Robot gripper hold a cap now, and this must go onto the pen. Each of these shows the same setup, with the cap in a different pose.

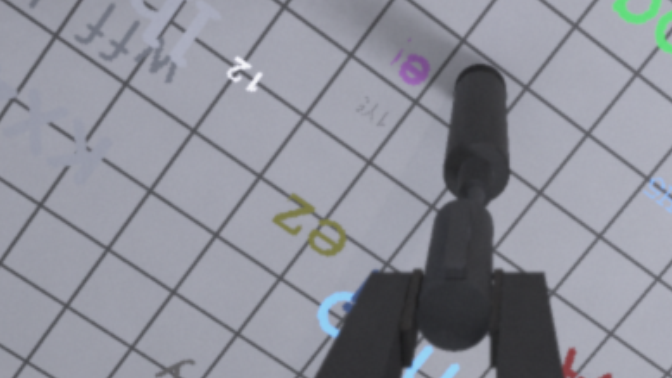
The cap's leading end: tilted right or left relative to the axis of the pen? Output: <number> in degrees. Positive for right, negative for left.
1

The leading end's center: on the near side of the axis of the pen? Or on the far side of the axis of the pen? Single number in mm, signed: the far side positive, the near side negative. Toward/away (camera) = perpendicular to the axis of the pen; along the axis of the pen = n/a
0.7

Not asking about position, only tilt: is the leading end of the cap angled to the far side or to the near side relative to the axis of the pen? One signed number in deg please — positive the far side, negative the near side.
1

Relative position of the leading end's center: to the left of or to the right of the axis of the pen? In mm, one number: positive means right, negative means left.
-1.9

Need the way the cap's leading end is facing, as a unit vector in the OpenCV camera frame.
[-0.03, -0.24, 0.97]

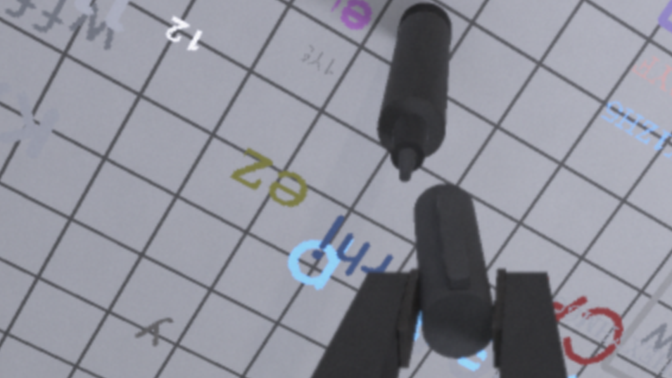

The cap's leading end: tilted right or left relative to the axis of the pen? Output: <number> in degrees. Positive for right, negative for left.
-4

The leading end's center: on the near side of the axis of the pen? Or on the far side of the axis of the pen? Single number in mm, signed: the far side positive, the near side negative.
3.1

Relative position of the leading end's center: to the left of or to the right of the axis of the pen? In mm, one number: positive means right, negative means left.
7.7

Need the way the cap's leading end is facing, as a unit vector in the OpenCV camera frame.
[-0.14, -0.35, 0.93]

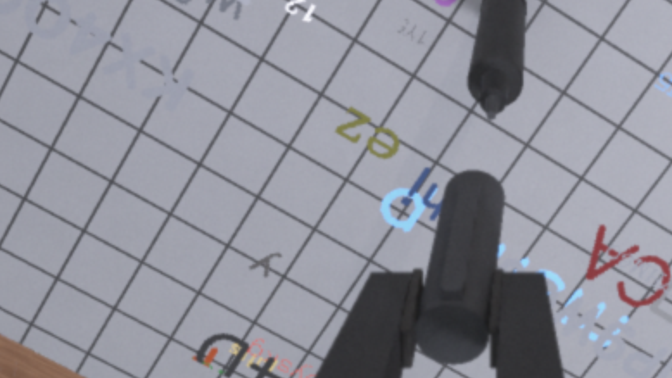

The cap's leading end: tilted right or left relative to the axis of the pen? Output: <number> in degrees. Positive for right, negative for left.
1

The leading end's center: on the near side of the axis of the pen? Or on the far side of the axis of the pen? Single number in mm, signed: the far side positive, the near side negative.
-4.8

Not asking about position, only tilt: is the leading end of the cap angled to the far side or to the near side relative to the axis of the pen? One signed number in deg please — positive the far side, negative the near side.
-7

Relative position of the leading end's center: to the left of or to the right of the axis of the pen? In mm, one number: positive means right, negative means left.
-1.3

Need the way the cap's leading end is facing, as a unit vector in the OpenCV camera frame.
[0.03, -0.45, 0.89]

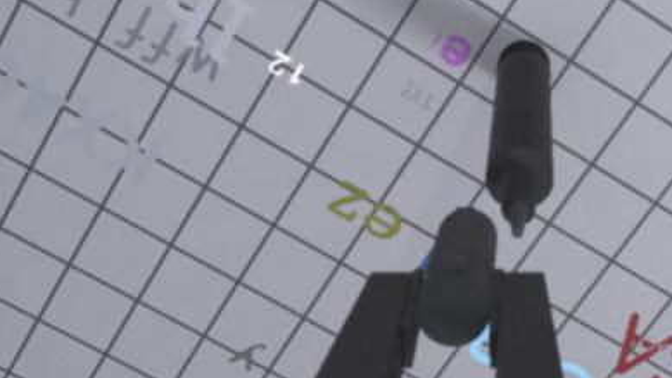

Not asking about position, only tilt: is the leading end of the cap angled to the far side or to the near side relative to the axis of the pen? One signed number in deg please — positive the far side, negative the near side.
11

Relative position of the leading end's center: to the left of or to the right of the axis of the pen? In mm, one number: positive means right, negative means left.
-9.1

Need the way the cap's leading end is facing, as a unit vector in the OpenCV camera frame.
[-0.01, -0.17, 0.99]

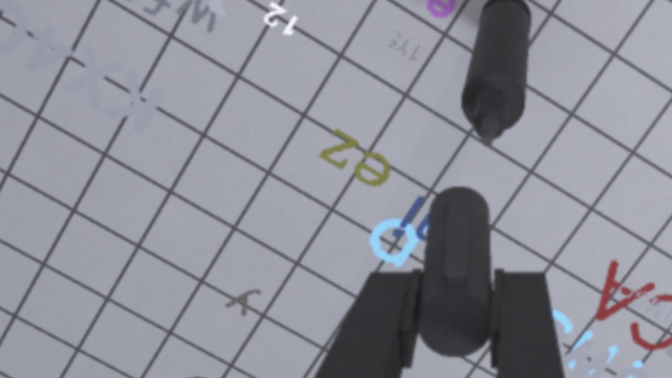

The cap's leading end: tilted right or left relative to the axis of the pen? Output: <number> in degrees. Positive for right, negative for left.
-4

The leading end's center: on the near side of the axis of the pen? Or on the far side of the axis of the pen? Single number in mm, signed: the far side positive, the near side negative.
6.7

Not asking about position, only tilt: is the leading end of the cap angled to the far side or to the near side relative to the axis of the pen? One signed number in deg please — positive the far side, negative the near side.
1

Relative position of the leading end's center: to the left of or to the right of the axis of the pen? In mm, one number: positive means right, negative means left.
-2.9

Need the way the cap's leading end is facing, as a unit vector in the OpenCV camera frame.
[-0.05, -0.33, 0.94]

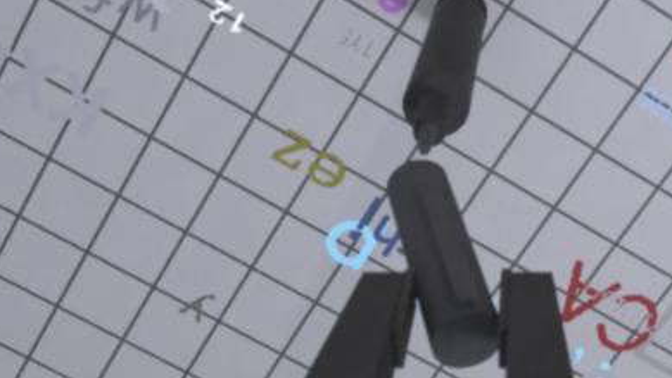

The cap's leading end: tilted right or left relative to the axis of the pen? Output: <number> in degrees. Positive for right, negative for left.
-19

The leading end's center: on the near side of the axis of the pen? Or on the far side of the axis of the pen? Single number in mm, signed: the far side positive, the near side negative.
1.4

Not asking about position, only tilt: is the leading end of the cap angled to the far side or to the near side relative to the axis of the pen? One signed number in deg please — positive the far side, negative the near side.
-9

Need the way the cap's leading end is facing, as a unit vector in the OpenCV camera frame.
[-0.28, -0.54, 0.80]

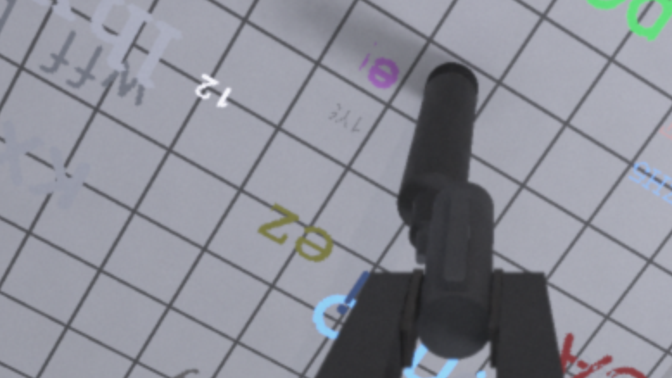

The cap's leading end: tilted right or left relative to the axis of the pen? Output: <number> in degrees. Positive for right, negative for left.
-1

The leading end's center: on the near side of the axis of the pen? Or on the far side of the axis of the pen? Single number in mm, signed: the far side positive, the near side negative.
-11.7

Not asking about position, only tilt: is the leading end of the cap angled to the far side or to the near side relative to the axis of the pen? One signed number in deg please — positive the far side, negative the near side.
-2

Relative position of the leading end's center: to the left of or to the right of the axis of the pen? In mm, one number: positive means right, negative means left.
6.4

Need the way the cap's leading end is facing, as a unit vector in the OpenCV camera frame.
[-0.03, -0.37, 0.93]

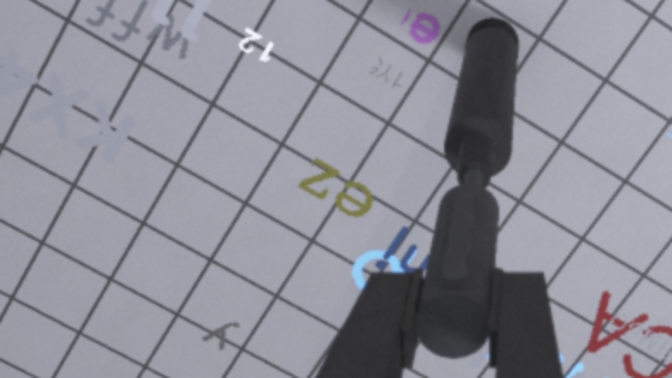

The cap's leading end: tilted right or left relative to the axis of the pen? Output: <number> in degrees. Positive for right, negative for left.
0

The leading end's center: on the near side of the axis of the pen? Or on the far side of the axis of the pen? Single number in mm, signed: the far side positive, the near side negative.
0.0

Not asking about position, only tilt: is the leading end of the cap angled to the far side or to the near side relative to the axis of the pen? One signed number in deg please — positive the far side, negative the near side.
0

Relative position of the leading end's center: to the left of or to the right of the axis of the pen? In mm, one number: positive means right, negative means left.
0.0

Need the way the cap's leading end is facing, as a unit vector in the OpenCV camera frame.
[0.00, -0.35, 0.94]
